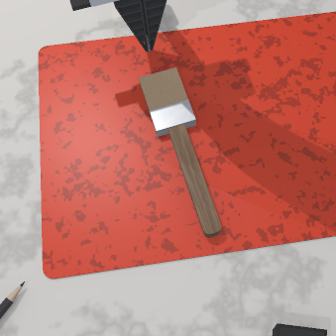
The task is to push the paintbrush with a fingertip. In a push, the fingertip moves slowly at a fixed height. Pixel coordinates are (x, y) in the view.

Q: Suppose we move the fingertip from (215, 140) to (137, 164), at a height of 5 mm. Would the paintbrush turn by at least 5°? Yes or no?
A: Yes
